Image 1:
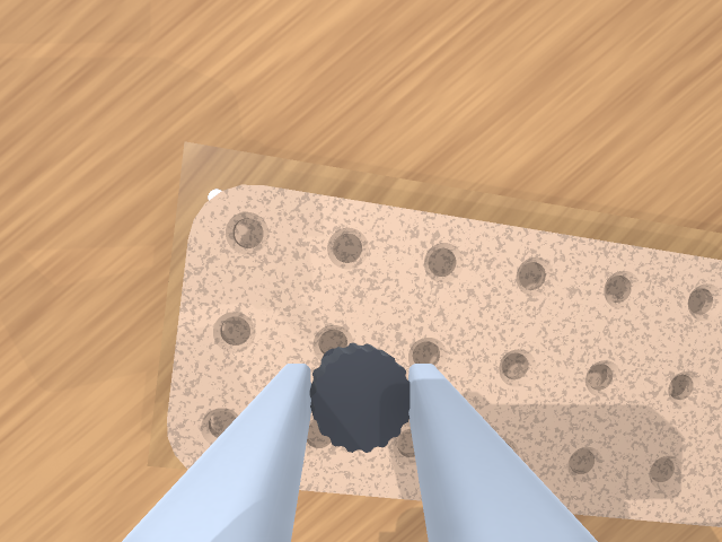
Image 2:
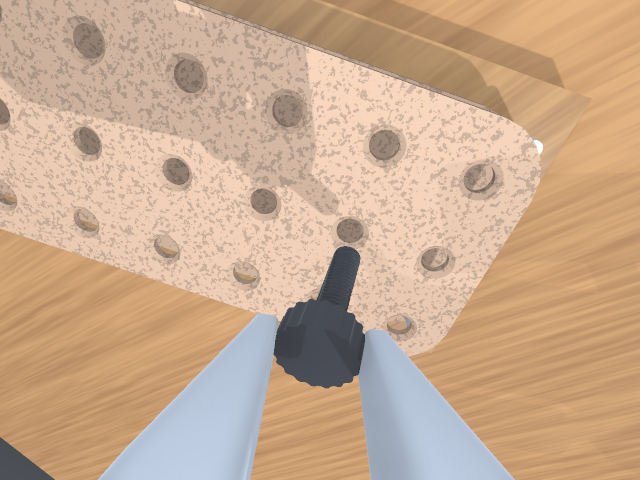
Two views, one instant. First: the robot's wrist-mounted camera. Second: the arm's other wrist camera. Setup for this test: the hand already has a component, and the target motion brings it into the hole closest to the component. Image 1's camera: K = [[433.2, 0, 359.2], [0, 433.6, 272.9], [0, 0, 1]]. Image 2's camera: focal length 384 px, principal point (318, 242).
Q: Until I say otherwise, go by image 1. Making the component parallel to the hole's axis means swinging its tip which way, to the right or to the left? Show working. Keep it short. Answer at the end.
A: Tip at (335, 362)
30 mm back along its center line: (356, 390)
If it were straight, that would be at (341, 408)
The difference has a component of 17.4 px to the right
At about 5.0 px/mm, that's 17.4 / 5.0 = 3.5 mm
Its tail end leans asin(3.5 / 30) = 7° that way, so its tip points to the left
=> right
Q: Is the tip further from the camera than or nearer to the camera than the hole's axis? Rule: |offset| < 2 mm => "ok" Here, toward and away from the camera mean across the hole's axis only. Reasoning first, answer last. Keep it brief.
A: Image 1: tip at (335, 362), hole at (333, 344)
Image 2: tip at (347, 256), hole at (349, 233)
Let g be the gap along the axis, d the offset away from image 1's camera, and s the offset to the right in image 1
s ≈ -0.1 mm
In image 1 it looks 4.6 mm out along the axis: 0.27 g + 0.96 d = 4.6
In image 2 it looks 6.8 mm out along the axis: 0.44 g - 0.9 d + 0.03 s = 6.8
Solving: g = 16.0 mm, d = 0.3 mm
=> ok
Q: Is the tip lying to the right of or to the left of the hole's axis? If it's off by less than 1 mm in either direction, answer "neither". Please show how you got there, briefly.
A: Tip at (335, 362), hole at (333, 344)
Gap along the axis ≈ 16.2 mm
Pushed straight in, it lands at (333, 346)
Its miss has a component of 0.3 px to the left
Scale that way ≈ 3.29 px/mm
Offset = 0.3 / 3.29 = 0.1 mm
=> neither
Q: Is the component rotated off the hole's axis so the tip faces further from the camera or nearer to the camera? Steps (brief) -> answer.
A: Tip at (335, 362)
30 mm back along its center line: (356, 390)
If it were straight, that would be at (341, 408)
The difference has a component of 14.8 px nearer to the camera
At about 4.8 px/mm, that's 14.8 / 4.8 = 3.1 mm
Its tail end leans asin(3.1 / 30) = 6° that way, so its tip points further from the camera
=> further
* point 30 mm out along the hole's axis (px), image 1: (337, 378)
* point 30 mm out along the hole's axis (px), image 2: (343, 284)
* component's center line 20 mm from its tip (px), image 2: (332, 303)
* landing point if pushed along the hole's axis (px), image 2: (350, 232)
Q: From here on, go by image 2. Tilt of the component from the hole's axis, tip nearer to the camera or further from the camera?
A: nearer
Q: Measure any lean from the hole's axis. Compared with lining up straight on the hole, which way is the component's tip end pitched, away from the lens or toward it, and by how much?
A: Toward the lens, 6°
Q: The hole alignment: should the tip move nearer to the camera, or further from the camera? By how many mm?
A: 0.3 mm further
